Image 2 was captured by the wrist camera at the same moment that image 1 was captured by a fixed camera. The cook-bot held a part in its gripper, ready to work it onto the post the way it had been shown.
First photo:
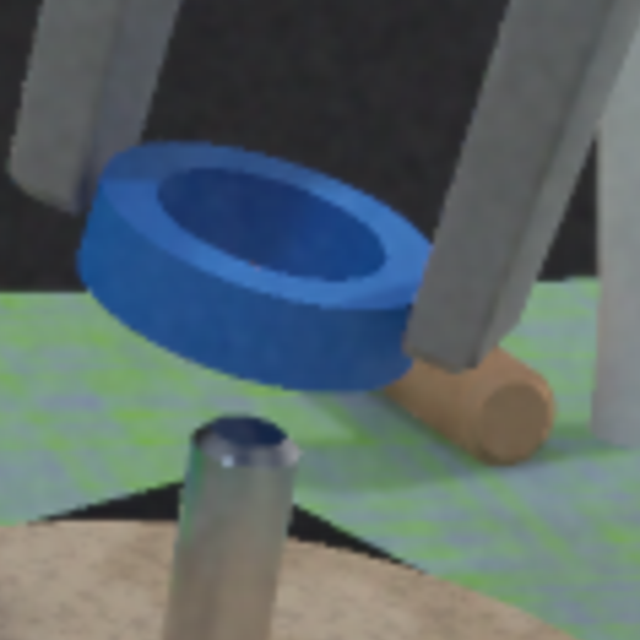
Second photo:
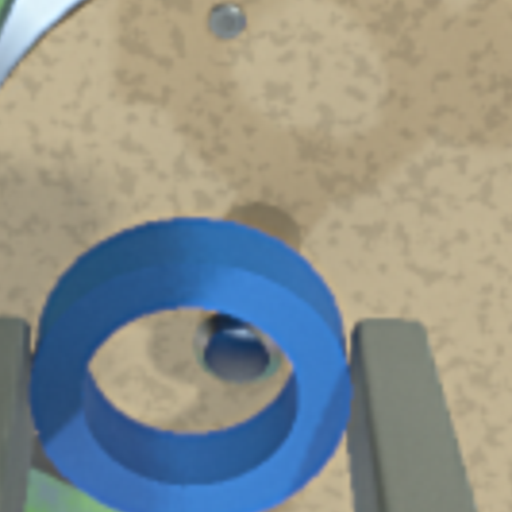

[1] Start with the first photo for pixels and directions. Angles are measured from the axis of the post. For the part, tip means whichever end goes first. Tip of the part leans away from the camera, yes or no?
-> Yes

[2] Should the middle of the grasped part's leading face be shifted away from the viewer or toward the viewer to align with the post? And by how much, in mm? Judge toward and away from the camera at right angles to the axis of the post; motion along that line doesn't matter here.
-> 7 mm toward

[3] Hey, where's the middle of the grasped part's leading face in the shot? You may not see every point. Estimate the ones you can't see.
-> [246, 309]

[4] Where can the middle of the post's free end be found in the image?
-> [248, 430]

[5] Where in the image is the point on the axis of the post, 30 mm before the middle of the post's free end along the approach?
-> [302, 95]

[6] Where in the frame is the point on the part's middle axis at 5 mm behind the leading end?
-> [262, 257]

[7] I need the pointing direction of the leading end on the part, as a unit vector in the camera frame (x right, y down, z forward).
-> [-0.29, 0.79, 0.54]

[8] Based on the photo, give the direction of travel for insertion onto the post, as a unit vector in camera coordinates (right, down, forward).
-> [-0.16, 0.83, 0.53]

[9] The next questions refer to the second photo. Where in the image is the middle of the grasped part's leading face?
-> [191, 348]

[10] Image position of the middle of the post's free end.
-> [236, 356]

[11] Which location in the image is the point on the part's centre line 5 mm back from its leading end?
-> [190, 379]

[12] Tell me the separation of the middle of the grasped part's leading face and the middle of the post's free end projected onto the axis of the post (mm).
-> 8

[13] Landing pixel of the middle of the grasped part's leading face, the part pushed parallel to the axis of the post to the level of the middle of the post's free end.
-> [202, 302]

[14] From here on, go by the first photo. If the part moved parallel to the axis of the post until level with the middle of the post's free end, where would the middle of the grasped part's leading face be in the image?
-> [232, 396]
